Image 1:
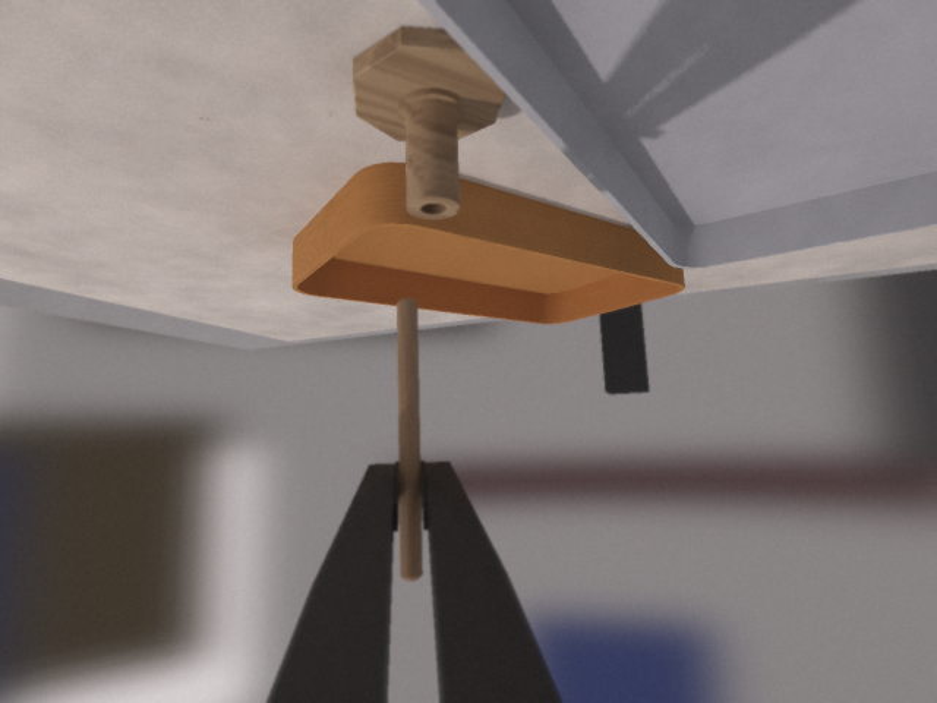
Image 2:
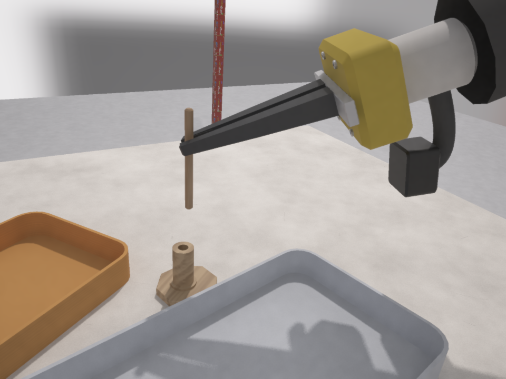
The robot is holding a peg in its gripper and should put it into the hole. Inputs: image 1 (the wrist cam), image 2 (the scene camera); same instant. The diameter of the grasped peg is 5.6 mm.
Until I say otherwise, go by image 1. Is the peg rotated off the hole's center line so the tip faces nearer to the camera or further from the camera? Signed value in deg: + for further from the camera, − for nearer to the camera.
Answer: 0
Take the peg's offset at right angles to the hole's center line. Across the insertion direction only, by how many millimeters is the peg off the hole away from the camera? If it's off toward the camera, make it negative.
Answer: -3.5 mm
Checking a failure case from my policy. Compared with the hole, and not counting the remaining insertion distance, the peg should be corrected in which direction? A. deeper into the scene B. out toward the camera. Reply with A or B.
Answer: A
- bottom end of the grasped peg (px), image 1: (407, 299)
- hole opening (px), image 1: (433, 208)
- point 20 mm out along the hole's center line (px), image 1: (435, 276)
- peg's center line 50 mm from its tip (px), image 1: (410, 490)
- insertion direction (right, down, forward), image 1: [-0.03, -0.99, 0.16]
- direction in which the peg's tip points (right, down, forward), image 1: [-0.03, -0.99, 0.16]
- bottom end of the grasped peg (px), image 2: (188, 208)
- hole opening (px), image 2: (183, 247)
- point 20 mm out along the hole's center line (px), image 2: (183, 223)
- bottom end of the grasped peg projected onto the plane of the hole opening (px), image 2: (188, 241)
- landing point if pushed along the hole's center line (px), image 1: (405, 203)
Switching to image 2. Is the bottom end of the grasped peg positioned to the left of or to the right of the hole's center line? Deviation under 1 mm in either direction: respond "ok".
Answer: right
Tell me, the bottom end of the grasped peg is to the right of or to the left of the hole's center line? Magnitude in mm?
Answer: right, 4.1 mm
